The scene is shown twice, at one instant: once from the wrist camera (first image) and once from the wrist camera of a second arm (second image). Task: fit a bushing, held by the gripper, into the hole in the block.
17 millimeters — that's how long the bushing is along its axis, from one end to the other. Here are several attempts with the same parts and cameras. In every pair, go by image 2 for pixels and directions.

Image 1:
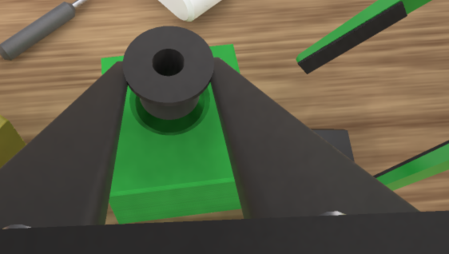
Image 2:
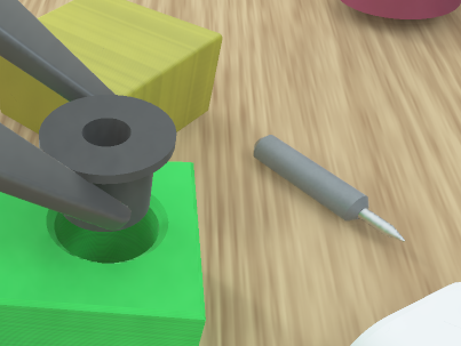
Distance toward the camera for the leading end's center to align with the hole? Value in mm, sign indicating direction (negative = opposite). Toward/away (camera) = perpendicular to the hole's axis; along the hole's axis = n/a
0
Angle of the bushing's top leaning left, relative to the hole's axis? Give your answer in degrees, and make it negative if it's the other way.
0
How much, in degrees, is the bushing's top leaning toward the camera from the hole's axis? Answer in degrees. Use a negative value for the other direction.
0
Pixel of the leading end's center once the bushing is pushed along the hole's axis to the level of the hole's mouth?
[102, 218]

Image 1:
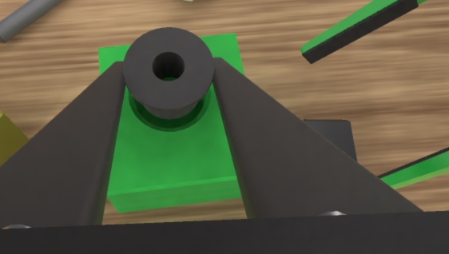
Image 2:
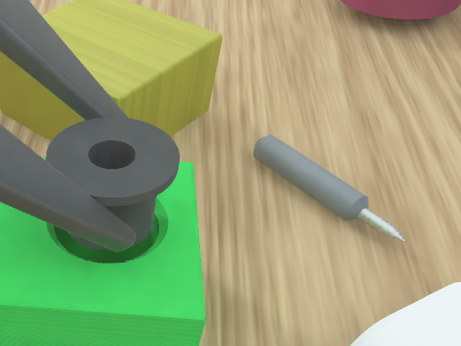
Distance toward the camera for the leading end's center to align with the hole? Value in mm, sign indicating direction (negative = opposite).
0
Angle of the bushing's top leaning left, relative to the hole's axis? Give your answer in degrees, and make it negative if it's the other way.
0
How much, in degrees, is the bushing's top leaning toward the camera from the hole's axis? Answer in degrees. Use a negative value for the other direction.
0
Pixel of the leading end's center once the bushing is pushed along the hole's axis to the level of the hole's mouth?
[108, 219]

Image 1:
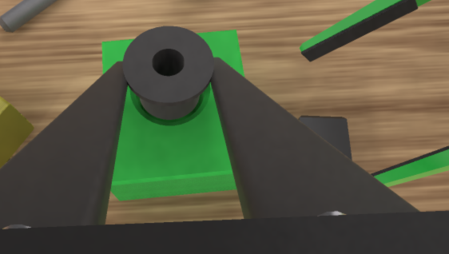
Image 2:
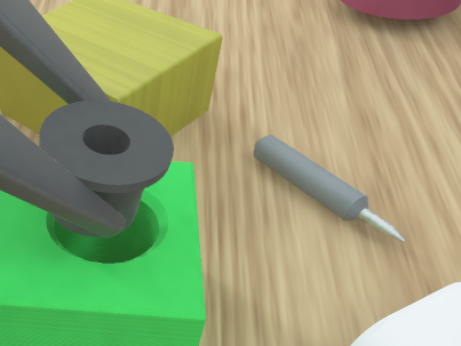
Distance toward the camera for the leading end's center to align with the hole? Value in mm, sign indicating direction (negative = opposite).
0
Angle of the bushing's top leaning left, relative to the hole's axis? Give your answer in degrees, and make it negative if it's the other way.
-8
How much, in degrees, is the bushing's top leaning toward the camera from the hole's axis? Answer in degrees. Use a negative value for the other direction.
1
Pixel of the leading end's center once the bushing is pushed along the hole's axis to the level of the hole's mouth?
[91, 217]

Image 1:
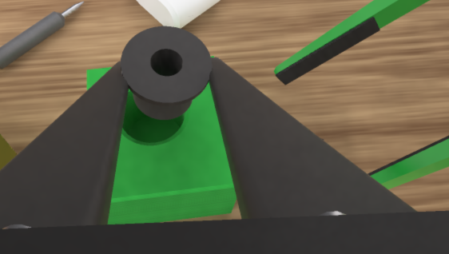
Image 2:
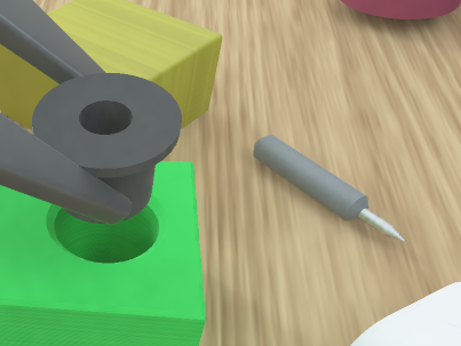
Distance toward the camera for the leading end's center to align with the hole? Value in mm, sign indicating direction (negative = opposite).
-4
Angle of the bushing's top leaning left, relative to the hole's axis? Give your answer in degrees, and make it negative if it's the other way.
0
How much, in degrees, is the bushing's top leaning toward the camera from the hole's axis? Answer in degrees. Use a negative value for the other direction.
5
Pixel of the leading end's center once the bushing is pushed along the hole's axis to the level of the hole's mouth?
[100, 232]

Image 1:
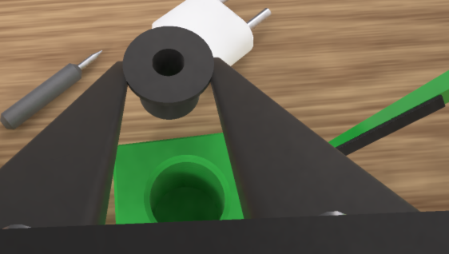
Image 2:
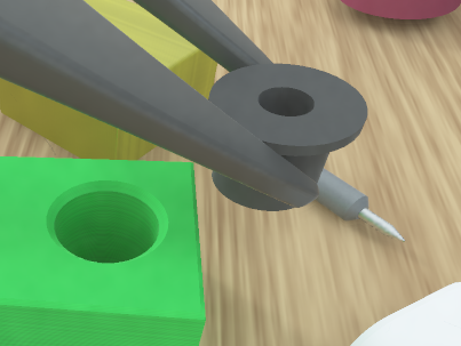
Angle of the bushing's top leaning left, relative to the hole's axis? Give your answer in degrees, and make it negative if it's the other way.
0
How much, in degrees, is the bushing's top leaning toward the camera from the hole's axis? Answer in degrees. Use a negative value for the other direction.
0
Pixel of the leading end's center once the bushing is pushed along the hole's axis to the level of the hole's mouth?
[249, 220]

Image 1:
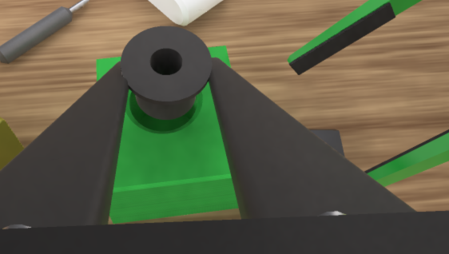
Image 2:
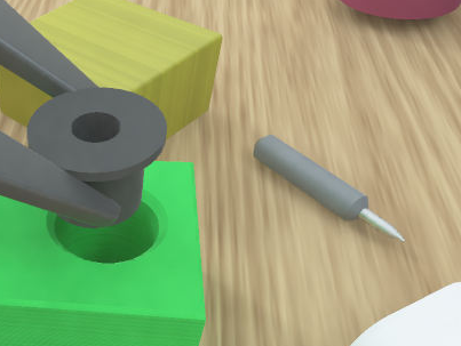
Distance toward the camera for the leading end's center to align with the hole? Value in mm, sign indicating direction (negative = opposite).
-1
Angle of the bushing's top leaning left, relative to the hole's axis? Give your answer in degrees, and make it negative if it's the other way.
1
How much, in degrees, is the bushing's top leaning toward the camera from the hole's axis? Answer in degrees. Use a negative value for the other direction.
2
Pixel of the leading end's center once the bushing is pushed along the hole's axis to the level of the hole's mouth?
[94, 221]
